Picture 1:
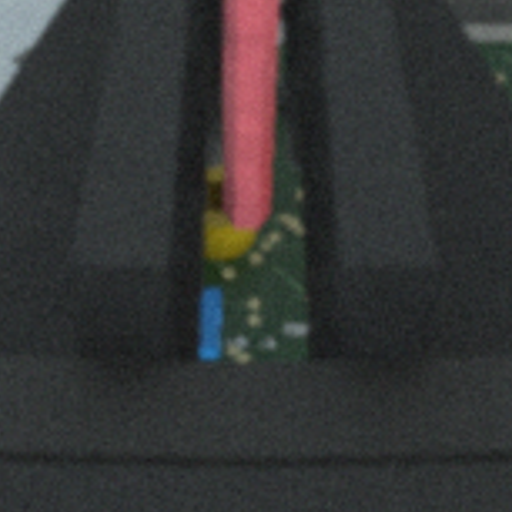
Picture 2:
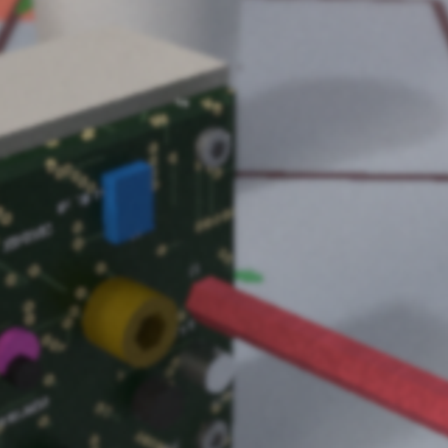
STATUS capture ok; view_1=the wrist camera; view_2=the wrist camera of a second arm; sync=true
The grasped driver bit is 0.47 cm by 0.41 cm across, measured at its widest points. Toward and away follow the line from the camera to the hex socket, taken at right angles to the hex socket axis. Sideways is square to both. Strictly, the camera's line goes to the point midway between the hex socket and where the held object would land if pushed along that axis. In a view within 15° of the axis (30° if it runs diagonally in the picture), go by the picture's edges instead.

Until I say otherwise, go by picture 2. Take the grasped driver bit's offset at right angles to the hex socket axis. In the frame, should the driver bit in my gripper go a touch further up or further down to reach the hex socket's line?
down

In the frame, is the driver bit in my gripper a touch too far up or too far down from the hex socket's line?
up

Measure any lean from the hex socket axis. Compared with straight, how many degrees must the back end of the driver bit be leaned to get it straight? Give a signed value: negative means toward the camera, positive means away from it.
+2.3°

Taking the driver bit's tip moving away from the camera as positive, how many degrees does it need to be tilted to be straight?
-2.3°

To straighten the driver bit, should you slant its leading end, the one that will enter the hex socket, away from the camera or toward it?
toward

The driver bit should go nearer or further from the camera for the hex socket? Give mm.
Further, 9.4 mm.
